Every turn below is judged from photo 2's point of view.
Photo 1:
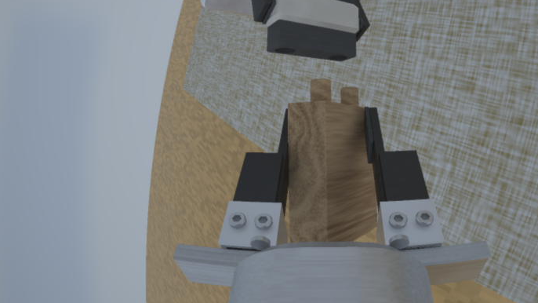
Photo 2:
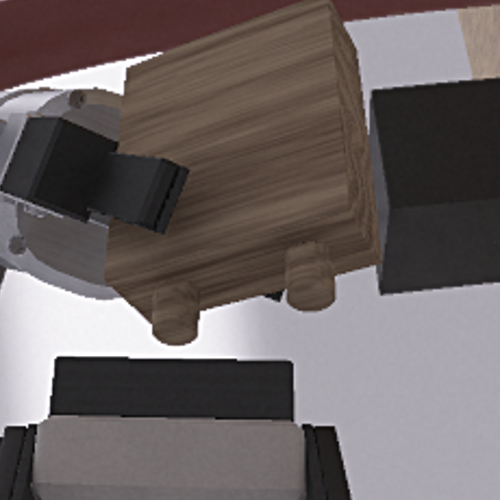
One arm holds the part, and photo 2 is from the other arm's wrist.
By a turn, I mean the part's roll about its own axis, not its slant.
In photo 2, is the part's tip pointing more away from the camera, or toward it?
Toward
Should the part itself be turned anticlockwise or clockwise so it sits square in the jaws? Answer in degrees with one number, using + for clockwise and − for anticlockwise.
-29
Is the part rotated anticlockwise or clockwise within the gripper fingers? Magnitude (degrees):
29 deg clockwise
